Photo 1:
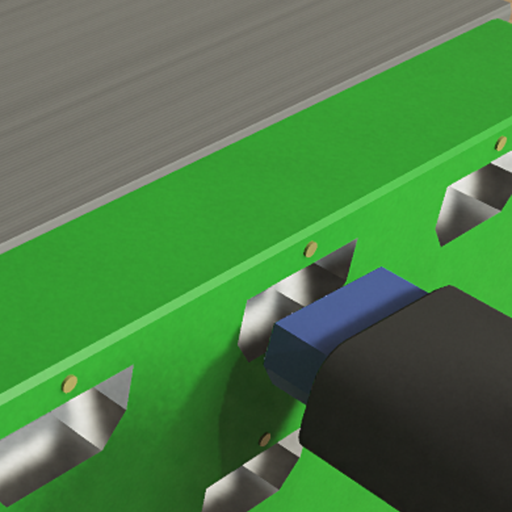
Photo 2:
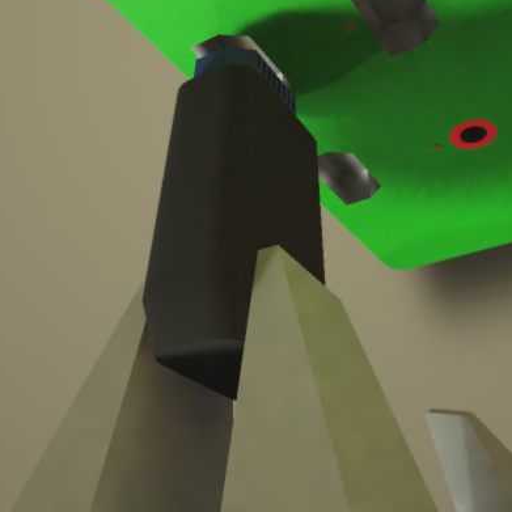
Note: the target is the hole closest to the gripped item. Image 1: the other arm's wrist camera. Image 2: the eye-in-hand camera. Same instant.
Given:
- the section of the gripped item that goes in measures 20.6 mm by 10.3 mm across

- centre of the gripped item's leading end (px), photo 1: [317, 327]
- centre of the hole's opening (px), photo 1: [295, 304]
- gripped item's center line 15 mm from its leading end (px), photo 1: [423, 391]
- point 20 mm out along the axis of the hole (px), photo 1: [436, 387]
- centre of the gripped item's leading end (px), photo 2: [252, 83]
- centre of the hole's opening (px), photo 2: [247, 72]
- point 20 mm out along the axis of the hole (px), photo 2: [240, 160]
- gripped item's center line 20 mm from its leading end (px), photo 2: [248, 176]
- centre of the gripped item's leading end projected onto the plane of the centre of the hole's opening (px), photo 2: [253, 69]
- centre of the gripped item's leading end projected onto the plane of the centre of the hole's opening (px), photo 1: [293, 313]
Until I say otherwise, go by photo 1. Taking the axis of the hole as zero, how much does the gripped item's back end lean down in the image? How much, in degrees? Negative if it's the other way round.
0.8
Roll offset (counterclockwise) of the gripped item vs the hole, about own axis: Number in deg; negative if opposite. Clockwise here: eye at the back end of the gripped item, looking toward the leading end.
-2.4
